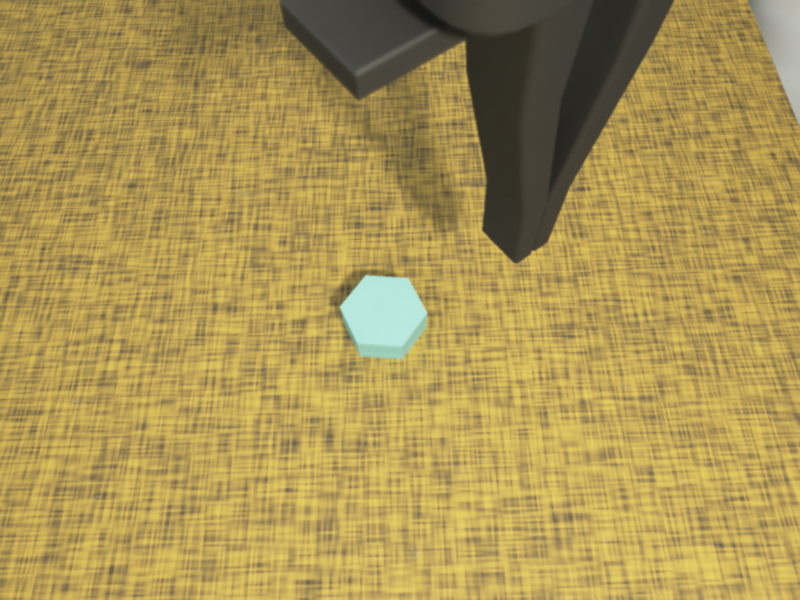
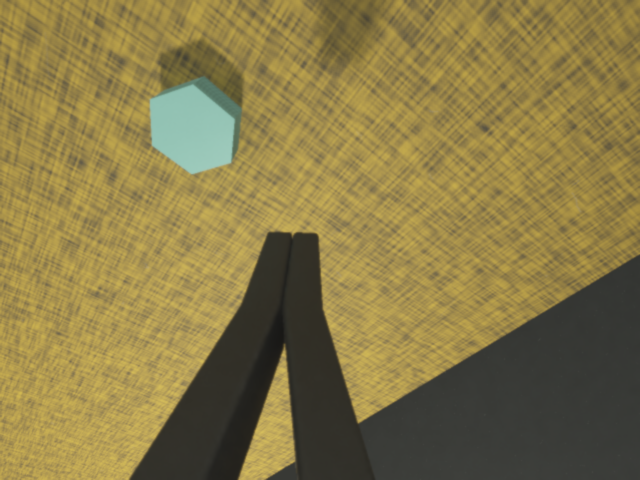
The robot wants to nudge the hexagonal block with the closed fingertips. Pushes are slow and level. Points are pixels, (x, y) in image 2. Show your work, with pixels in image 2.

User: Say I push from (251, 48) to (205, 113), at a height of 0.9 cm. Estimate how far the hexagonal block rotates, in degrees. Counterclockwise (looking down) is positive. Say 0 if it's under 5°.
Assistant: Center of mass: (197, 126)
The line of the push goes through the center of mass.
That leaves almost no lever to turn it.
Answer: 0
